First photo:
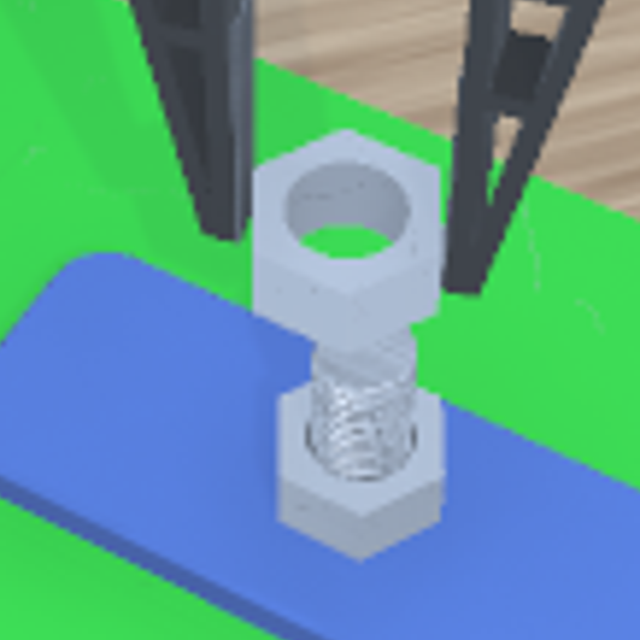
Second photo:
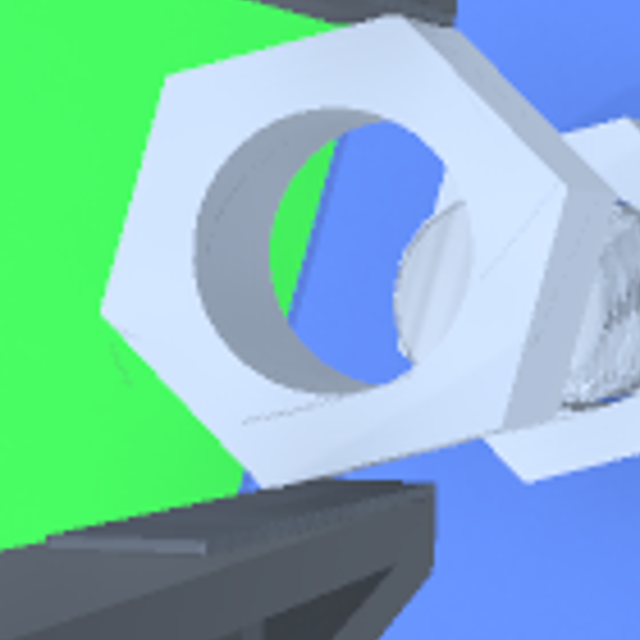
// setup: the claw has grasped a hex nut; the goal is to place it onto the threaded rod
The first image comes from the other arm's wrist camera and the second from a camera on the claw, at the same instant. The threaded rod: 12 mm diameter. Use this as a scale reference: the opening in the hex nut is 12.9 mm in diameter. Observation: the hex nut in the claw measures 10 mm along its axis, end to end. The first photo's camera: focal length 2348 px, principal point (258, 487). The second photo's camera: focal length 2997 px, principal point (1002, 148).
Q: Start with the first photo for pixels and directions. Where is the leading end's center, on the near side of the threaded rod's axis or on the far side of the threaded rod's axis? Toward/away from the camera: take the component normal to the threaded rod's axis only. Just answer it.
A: near side
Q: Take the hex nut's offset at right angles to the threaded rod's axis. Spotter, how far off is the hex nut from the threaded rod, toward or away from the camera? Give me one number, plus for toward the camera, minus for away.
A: +0.6 mm
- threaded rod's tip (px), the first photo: (365, 347)
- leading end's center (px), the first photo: (344, 272)
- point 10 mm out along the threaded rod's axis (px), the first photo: (368, 292)
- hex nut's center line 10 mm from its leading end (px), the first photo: (346, 211)
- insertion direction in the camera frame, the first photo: [0.01, 0.55, 0.84]
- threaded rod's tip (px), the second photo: (498, 302)
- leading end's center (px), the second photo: (399, 253)
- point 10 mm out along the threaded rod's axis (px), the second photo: (445, 303)
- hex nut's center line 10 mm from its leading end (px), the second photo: (333, 251)
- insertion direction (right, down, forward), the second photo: [0.10, 0.04, 0.99]
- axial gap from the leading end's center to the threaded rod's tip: 14.0 mm
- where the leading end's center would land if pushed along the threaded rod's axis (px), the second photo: (478, 255)
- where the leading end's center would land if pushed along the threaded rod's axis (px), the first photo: (341, 351)
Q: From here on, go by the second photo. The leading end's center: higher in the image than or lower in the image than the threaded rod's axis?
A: higher
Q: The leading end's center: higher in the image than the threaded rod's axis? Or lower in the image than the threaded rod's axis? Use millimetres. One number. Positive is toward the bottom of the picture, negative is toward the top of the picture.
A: -2.4
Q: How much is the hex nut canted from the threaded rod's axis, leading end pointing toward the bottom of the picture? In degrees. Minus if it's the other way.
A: 0.0
